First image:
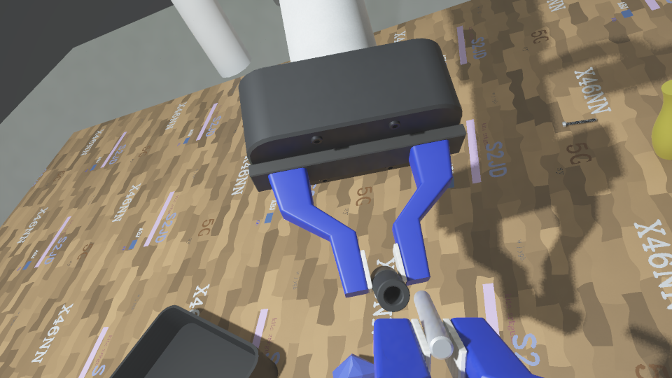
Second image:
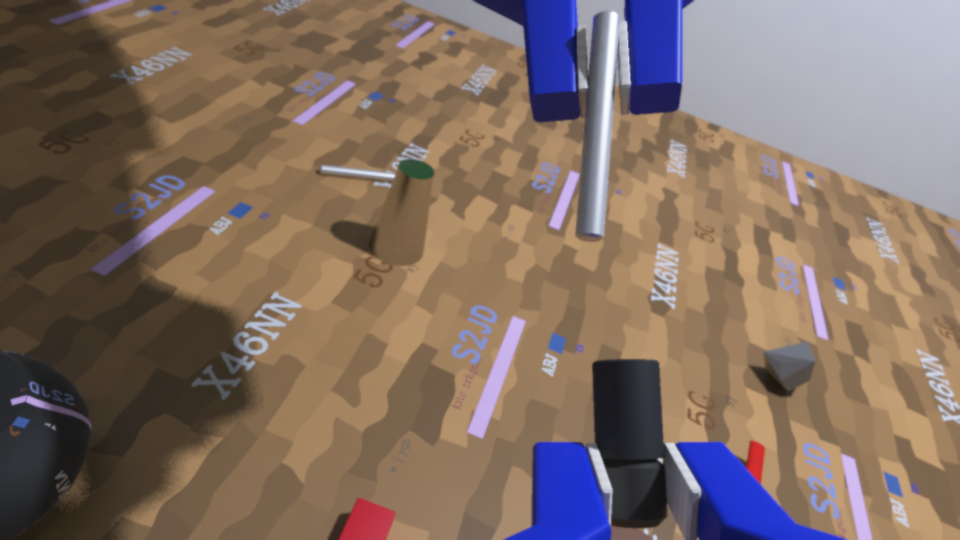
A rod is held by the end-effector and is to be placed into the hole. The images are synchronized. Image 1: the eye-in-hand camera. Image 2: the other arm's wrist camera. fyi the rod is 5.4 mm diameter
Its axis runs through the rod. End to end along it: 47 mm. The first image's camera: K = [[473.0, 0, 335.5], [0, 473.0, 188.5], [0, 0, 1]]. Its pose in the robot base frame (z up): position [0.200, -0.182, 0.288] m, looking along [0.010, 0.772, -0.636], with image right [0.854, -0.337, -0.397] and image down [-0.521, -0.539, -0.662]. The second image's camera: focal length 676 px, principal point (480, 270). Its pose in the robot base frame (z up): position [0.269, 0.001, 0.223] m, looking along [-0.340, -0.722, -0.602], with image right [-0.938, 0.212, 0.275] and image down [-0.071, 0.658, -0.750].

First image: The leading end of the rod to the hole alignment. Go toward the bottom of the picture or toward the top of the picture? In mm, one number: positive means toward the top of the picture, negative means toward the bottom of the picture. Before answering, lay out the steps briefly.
Leading end at (421, 298), hole at (393, 295)
Gap along the axis ≈ 22.9 mm
Pushed straight in, it lands at (409, 282)
Its miss has a component of 12.9 px toward the top of the picture
Scale that way ≈ 2.66 px/mm
Offset = 12.9 / 2.66 = 4.8 mm
Final answer: -4.8

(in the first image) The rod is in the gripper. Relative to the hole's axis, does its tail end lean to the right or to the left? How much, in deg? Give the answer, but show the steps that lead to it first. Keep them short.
Leading end at (421, 298)
30 mm back along its center line: (433, 326)
If it were straight, that would be at (445, 327)
The difference has a component of 12.3 px to the left
At about 3.79 px/mm, that's 12.3 / 3.79 = 3.2 mm
Its tail end leans asin(3.2 / 30) = 6° that way, so its leading end points to the right
Final answer: left, 6 deg
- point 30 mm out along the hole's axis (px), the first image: (407, 319)
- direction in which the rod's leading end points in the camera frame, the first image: [0.08, -0.02, 1.00]
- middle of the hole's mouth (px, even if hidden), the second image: (625, 361)
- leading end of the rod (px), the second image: (589, 239)
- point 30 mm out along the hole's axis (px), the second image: (618, 209)
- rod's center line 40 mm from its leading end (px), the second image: (604, 46)
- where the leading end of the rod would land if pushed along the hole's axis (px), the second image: (593, 359)

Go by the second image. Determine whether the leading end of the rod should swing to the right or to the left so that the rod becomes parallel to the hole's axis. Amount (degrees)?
right, 6 deg
